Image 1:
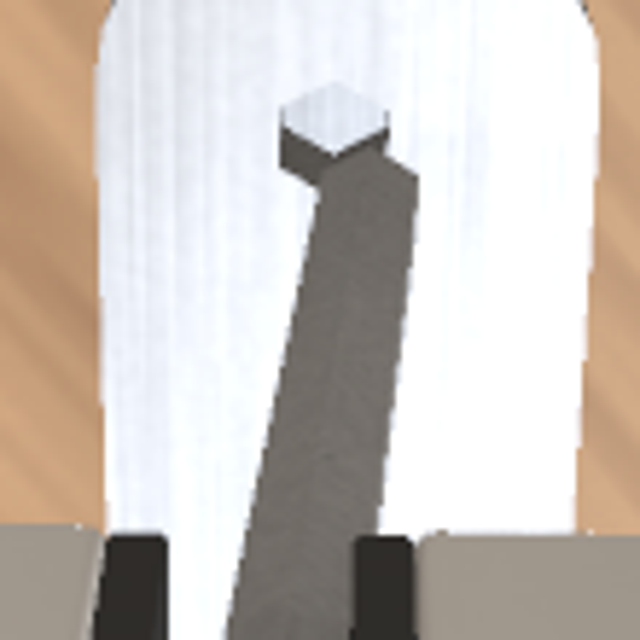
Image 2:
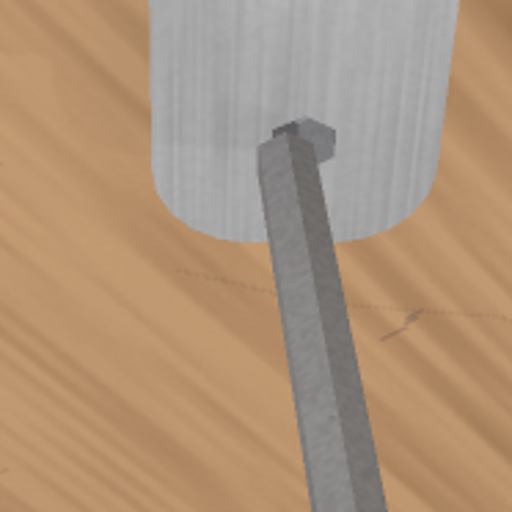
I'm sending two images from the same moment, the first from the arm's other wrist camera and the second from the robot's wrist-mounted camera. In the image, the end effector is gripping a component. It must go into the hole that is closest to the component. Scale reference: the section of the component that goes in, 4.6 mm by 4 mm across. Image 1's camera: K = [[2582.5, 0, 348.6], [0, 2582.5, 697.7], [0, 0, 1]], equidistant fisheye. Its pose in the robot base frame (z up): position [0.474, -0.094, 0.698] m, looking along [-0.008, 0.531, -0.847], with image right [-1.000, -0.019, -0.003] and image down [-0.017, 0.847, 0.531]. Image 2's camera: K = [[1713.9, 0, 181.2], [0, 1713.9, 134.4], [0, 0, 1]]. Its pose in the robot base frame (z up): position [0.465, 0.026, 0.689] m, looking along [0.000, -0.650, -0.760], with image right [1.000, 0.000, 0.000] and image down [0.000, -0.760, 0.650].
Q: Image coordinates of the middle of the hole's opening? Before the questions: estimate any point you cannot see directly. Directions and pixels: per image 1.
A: x=333, y=139
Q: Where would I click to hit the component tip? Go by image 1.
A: x=370, y=195
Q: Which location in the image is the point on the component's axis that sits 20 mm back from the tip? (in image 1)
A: x=333, y=414
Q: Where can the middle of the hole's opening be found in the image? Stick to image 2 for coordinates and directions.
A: x=303, y=143
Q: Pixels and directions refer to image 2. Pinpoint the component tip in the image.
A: x=284, y=154
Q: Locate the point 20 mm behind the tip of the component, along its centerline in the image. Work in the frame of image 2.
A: x=321, y=356
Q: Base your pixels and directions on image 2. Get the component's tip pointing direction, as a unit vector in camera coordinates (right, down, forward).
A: [-0.07, -0.63, 0.78]
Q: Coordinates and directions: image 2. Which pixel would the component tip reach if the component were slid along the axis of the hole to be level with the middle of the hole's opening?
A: x=282, y=128
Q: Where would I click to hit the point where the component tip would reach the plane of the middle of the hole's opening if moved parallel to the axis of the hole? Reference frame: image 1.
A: x=370, y=171
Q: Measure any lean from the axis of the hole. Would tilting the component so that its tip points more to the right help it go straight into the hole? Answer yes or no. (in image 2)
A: yes
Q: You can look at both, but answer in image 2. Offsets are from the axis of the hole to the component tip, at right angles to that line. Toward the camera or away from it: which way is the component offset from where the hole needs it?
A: Toward
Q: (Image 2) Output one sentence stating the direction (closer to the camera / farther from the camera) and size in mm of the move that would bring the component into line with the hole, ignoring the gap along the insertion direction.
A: Move it 1.6 mm farther from the camera.
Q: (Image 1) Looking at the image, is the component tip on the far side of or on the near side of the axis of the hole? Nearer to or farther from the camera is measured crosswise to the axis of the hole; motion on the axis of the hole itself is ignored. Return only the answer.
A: far side
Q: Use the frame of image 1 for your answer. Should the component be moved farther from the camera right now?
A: No
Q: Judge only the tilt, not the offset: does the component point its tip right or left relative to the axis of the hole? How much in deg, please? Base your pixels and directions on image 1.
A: 4 degrees right
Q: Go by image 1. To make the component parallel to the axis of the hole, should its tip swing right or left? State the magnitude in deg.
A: 4 degrees left
